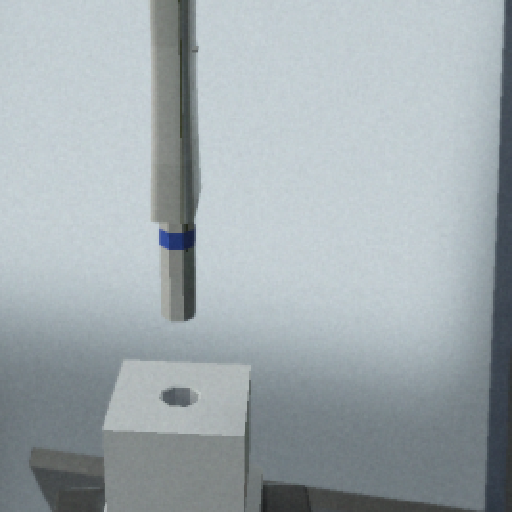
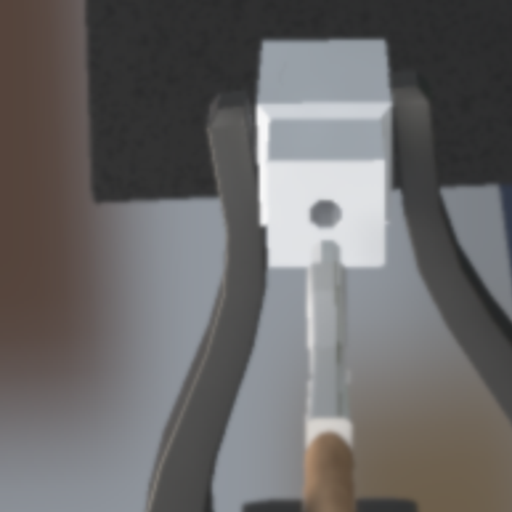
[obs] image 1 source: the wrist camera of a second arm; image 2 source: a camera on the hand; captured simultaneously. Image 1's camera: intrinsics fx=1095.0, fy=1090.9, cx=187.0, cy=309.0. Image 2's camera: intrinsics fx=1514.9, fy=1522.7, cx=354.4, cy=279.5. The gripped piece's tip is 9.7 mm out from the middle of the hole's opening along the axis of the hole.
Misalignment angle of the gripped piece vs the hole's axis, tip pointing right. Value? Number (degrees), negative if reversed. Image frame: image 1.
0
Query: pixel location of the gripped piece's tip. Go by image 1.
(178,314)
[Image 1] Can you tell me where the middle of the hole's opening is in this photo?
(180,395)
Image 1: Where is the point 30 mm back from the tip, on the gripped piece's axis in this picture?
(173,19)
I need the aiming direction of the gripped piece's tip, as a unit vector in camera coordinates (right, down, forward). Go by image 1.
[0.01, 0.89, 0.45]
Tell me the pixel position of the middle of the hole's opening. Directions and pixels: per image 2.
(326,214)
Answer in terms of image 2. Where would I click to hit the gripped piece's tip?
(326,251)
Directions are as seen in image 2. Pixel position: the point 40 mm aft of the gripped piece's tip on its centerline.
(328,448)
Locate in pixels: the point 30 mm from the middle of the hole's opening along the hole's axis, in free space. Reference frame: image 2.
(327,340)
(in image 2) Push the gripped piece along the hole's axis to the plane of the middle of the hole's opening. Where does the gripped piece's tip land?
(326,214)
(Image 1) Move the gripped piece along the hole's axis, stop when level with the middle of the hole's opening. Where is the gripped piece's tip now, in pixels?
(180,395)
